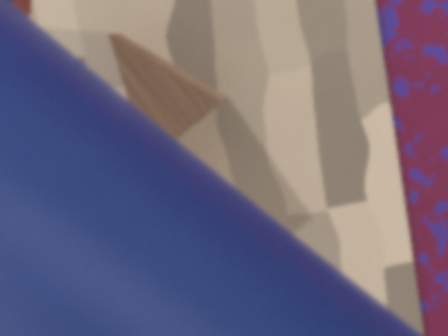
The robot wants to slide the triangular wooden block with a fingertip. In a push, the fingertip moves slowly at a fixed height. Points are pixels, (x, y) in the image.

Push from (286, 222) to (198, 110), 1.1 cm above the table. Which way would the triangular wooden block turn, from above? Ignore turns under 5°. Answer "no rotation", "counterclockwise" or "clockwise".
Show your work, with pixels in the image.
In the image, it goes mostly up.
The center of mass is at (164, 96).
The push's line passes right of the center of mass.
Pushing up, right of the center of mass, turns it counterclockwise.
Answer: counterclockwise
